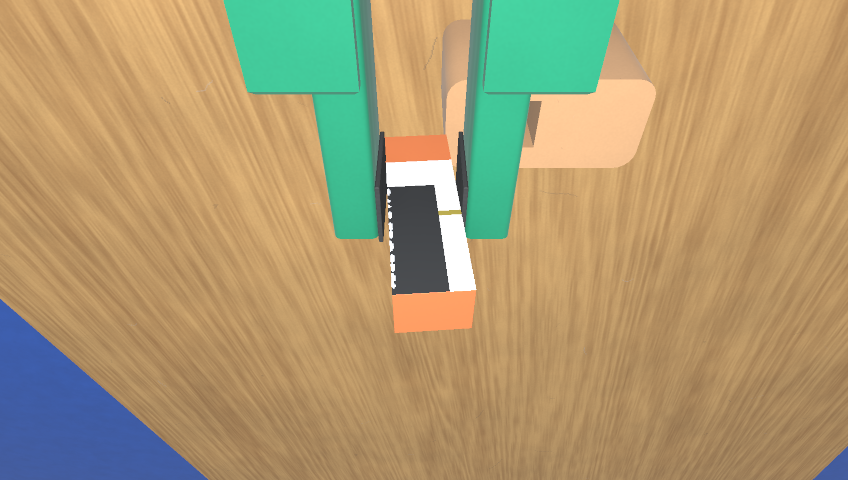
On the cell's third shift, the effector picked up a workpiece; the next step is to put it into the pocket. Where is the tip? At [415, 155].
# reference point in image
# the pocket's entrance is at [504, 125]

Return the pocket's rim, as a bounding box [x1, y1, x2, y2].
[469, 101, 541, 147]
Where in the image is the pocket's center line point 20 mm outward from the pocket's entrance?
[512, 166]
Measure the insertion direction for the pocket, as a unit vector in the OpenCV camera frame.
[0.00, -0.72, 0.70]
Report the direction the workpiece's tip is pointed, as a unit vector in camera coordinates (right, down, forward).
[-0.08, -0.72, 0.69]
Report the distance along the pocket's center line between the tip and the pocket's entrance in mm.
8.6 mm
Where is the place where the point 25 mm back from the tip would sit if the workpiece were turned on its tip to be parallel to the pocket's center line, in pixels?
[414, 213]
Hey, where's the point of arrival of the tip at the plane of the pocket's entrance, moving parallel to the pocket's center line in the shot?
[415, 138]
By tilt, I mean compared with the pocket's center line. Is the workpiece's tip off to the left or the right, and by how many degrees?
The left, 4°
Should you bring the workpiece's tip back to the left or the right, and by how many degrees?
The right, 4°
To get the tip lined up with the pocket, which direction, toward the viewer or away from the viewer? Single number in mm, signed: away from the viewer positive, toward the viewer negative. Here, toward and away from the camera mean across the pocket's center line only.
-1.3
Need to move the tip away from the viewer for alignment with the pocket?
no
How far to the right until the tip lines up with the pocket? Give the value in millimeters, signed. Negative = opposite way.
26.7
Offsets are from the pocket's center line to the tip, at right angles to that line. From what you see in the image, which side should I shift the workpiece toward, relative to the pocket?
The right
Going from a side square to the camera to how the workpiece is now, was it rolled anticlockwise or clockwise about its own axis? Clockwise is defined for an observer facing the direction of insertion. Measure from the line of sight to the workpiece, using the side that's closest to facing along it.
clockwise
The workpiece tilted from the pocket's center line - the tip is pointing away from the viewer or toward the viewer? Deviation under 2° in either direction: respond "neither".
neither
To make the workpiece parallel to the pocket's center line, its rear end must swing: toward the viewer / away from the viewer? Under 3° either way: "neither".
neither
